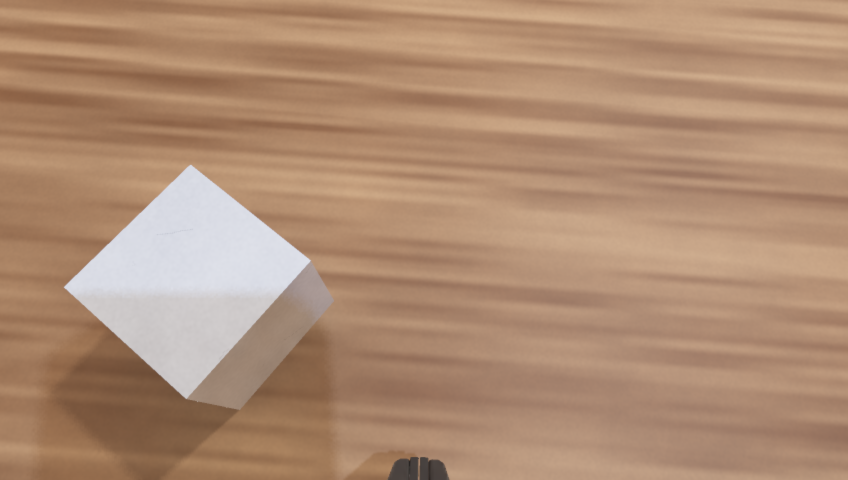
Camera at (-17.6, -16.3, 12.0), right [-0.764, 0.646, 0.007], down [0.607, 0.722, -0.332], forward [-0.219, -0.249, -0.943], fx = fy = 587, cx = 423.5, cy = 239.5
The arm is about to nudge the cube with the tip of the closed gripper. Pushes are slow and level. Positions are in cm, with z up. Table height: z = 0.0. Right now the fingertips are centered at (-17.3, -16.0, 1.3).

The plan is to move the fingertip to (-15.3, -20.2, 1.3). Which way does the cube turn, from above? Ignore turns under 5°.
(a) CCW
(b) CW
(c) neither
b
